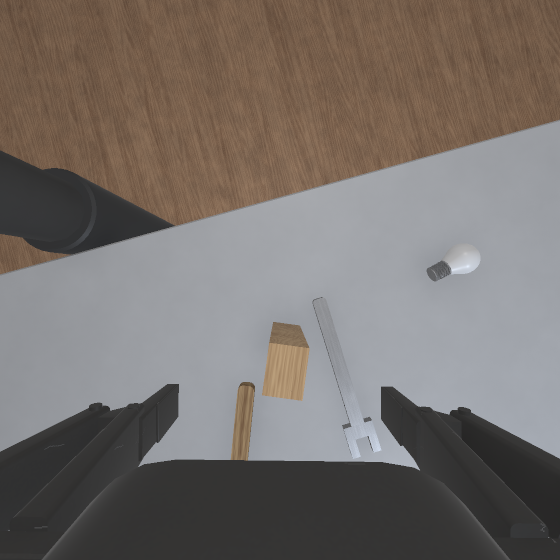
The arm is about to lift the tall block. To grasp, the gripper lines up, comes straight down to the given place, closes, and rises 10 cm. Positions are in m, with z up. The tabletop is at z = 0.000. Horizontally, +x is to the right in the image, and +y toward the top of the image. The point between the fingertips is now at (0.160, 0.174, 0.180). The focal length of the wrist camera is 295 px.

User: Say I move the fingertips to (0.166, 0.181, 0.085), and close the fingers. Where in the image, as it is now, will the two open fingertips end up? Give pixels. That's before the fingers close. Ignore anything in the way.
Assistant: (225, 346) and (349, 347)

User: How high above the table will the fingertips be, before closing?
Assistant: 0.085 m

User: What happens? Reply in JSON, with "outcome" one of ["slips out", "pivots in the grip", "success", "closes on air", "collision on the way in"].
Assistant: {"outcome": "success"}
